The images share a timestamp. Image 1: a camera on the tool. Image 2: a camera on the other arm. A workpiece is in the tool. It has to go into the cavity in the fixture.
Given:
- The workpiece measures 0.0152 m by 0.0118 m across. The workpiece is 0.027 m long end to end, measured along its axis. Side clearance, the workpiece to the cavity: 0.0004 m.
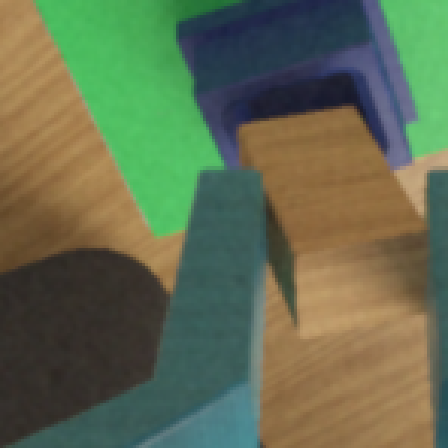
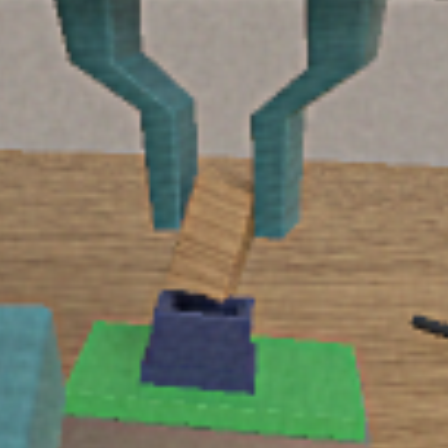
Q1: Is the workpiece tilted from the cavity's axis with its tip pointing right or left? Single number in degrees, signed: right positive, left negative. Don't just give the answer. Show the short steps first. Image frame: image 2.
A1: Tip at [201, 285]
20 mm back along its center line: [225, 208]
If it were straight, that would be at [208, 204]
The difference has a component of 17.0 px right
At about 4.2 px/mm, that's 17.0 / 4.2 = 4.0 mm
Its rear end leans asin(4.0 / 20) = 12° that way, so its tip points left
Answer: -12

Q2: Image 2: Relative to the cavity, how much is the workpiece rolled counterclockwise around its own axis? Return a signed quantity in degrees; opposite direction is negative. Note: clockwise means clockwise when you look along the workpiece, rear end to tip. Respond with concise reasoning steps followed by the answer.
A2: Across its tip, its midline runs from [173, 274] to [229, 296]
Matched to the cavity, that would run from [171, 276] to [231, 294]
So it's rolled about 17° clockwise
Answer: -17

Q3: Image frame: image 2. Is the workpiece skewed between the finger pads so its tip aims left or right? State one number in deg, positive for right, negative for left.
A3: -17
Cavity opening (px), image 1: [306, 133]
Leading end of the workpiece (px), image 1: [298, 155]
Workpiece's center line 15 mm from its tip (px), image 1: [332, 222]
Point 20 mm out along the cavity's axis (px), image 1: [317, 228]
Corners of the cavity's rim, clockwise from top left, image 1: [231, 113], [351, 74], [379, 152], [264, 187]
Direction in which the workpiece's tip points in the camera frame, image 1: [-0.31, -0.54, 0.78]
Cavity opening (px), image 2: [205, 303]
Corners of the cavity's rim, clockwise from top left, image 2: [174, 293], [238, 299], [237, 314], [170, 308]
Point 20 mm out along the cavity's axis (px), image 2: [212, 223]
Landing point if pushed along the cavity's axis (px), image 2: [199, 303]
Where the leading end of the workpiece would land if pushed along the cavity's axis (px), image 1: [296, 135]

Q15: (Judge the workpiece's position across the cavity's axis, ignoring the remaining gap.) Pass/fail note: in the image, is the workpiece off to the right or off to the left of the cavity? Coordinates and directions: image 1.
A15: Off to the left

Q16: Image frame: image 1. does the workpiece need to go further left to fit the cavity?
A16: no
